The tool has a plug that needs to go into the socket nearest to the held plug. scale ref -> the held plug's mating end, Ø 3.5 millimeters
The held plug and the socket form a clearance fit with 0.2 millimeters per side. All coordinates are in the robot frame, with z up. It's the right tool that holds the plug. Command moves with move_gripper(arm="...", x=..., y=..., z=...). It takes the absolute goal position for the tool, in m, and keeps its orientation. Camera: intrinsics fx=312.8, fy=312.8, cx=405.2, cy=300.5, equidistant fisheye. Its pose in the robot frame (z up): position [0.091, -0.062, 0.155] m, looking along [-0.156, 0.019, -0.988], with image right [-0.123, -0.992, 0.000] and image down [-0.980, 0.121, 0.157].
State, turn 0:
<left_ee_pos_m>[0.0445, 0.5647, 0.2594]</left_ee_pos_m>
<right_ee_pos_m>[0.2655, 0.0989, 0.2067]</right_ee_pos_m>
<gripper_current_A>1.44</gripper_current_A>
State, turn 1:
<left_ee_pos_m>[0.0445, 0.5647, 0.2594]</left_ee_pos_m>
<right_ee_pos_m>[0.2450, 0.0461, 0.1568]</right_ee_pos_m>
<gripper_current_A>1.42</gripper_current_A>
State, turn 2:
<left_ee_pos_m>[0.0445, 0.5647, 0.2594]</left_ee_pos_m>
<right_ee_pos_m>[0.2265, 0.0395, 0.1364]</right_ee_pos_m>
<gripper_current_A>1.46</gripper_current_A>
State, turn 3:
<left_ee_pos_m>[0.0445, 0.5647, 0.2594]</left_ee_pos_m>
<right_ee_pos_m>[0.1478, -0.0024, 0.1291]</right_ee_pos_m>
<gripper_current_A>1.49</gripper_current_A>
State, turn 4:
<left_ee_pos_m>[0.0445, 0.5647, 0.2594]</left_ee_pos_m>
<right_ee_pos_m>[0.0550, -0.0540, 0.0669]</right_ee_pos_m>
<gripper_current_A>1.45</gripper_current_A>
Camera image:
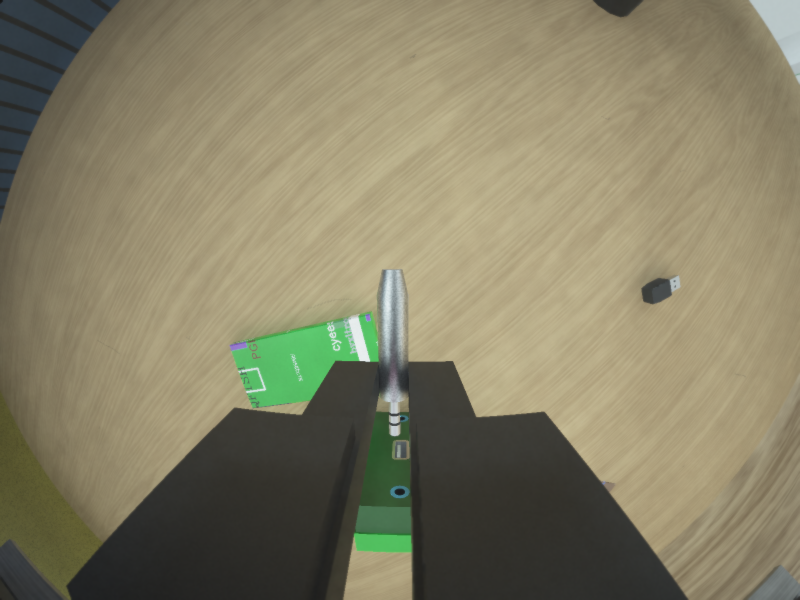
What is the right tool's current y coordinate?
-0.0540 m
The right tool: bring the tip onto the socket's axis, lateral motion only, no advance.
move_gripper(arm="right", x=0.0549, y=-0.0552, z=0.0645)
